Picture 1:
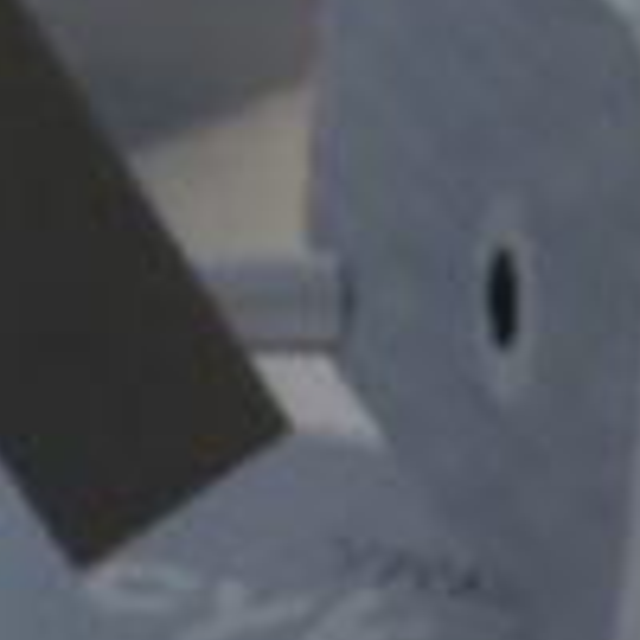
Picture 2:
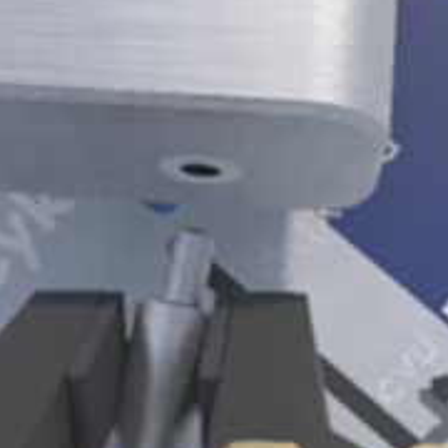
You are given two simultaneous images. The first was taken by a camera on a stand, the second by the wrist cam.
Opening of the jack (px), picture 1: [503, 299]
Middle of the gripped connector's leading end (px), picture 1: [348, 303]
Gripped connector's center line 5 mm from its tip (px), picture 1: [255, 303]
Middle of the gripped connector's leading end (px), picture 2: [195, 232]
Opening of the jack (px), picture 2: [201, 170]
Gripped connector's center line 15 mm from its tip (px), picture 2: [172, 341]
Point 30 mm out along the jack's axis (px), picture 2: [181, 391]
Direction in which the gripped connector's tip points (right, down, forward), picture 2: [0.19, -0.97, 0.15]
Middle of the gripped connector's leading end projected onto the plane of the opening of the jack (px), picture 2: [201, 170]
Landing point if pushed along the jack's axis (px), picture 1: [503, 298]

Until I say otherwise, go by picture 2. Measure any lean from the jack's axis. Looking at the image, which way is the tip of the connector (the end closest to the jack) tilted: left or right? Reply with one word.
right

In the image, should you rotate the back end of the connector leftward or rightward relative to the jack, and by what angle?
Rightward, 7°

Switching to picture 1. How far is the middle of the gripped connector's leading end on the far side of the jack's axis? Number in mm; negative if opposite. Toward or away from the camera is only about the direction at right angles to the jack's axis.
0

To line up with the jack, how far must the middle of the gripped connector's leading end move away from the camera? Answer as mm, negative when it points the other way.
0
